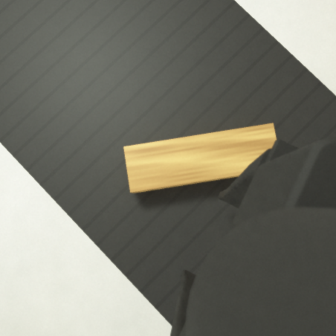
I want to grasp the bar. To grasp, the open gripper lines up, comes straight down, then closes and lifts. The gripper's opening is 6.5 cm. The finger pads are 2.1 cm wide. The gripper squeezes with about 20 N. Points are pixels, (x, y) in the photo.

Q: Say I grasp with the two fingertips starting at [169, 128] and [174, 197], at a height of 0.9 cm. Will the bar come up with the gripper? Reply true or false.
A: true
